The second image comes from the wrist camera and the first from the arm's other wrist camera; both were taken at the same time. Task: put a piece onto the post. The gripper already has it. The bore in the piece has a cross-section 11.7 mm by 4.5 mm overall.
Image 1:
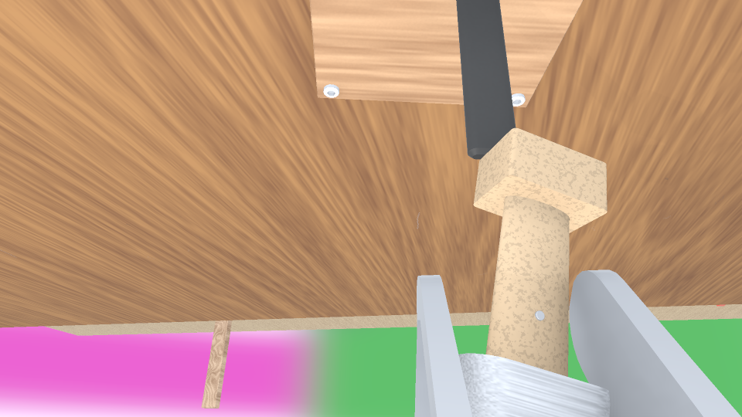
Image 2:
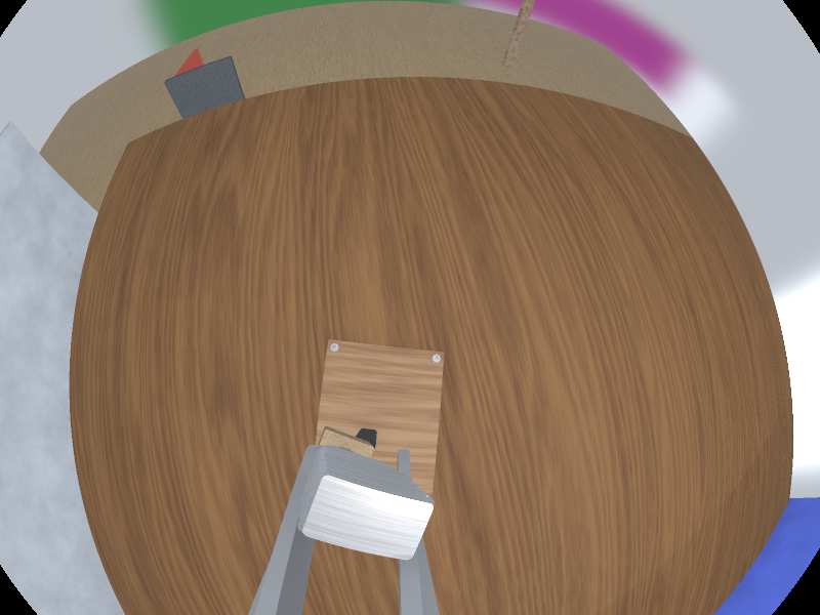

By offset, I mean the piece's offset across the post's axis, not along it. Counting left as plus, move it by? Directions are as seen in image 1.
9.5 mm

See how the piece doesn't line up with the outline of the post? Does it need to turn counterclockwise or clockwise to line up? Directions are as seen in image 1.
counterclockwise

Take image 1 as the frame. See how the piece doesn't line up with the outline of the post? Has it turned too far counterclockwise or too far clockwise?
clockwise

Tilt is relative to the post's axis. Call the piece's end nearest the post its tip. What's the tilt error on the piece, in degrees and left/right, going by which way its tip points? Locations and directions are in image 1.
10° right

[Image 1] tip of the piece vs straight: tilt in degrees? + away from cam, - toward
+6°

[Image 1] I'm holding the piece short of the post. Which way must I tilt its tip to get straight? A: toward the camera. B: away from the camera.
A

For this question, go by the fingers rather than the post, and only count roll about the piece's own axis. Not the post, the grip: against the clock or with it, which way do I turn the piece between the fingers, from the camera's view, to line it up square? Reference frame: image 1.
against

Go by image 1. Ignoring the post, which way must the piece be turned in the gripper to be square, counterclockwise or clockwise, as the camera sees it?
It must be turned counterclockwise in the gripper.
